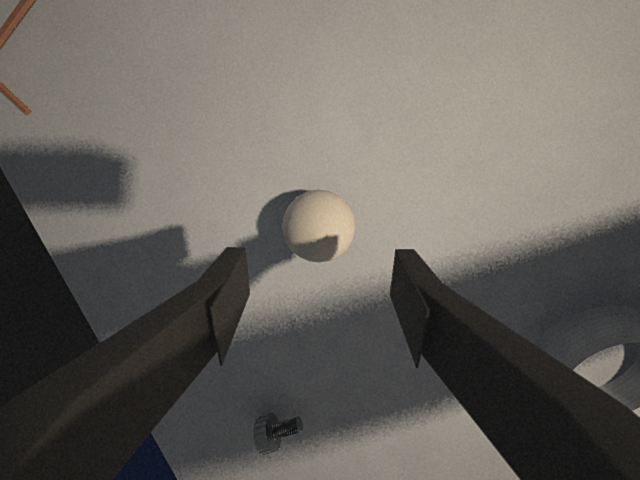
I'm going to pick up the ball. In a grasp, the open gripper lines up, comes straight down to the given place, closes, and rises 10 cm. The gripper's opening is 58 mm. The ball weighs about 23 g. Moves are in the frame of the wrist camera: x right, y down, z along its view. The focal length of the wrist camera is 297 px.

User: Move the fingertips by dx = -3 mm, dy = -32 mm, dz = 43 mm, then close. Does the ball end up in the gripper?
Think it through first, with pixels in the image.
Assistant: Open fingertips: (262, 205) and (368, 206)
Their height above the table: 25 mm
Way in: clear.
The fingers overlap it by 16 mm from their tips.
Width at the pads: 39 mm
Once gripped, the pads press on it about 15° from head-on.
Weight: about 23 g
Center of mass: (318, 226), 11 mm horizontally from the middle of where it's gripped
The pads can hold that.
Answer: Yes
